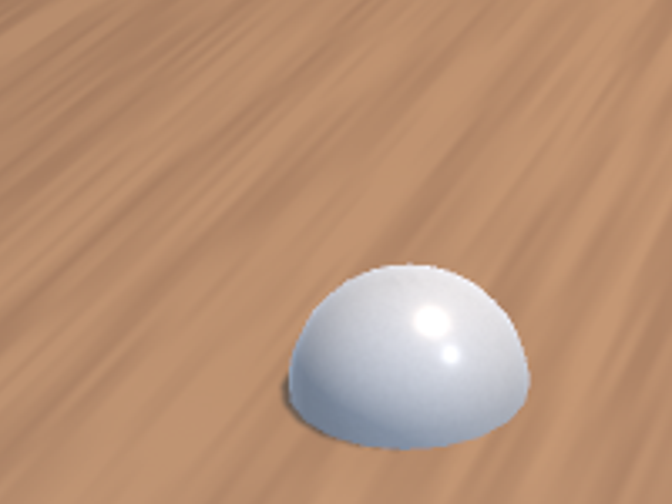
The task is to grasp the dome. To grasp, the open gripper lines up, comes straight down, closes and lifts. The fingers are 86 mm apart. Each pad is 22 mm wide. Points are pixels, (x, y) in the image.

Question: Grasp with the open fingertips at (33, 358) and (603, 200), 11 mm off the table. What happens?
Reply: It slips out of the fingers as they lift.
